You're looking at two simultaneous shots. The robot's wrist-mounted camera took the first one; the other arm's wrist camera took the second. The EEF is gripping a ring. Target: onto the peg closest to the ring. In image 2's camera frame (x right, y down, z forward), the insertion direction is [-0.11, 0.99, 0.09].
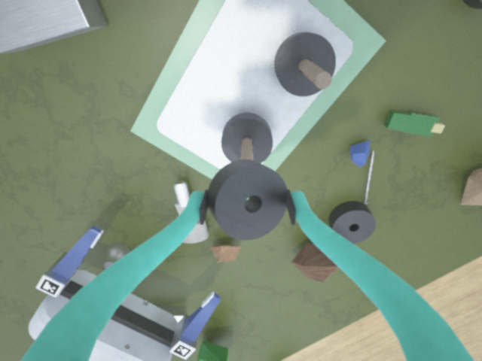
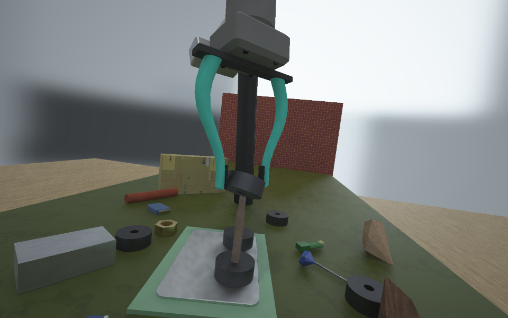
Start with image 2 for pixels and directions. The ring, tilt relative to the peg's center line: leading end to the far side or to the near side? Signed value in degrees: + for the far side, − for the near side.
-23

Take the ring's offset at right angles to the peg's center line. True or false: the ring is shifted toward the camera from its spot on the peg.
True
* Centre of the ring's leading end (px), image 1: [242, 194]
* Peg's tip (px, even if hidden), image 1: [246, 175]
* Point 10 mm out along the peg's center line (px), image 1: [246, 184]
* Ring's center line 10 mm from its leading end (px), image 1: [249, 200]
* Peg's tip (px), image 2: [240, 211]
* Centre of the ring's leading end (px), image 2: [241, 193]
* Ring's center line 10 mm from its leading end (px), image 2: [244, 183]
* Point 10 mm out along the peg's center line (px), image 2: [241, 201]
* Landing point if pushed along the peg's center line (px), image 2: [239, 212]
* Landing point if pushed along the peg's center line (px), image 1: [242, 177]
